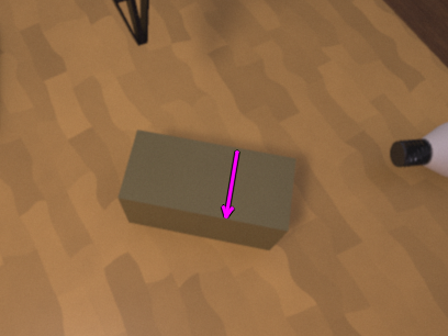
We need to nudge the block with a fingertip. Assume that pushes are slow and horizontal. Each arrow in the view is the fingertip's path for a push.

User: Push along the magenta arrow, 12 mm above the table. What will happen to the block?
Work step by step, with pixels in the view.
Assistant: The push goes from (237, 152) to (226, 216).
In the view, it goes mostly down.
The center of mass is at (206, 192). Projected to the push's height, it's at (204, 201).
The push's line passes right of the center of mass.
Pushing down, right of the center of mass, turns it clockwise.
Answer: It slides, and turns clockwise by about 30° (seen from above).
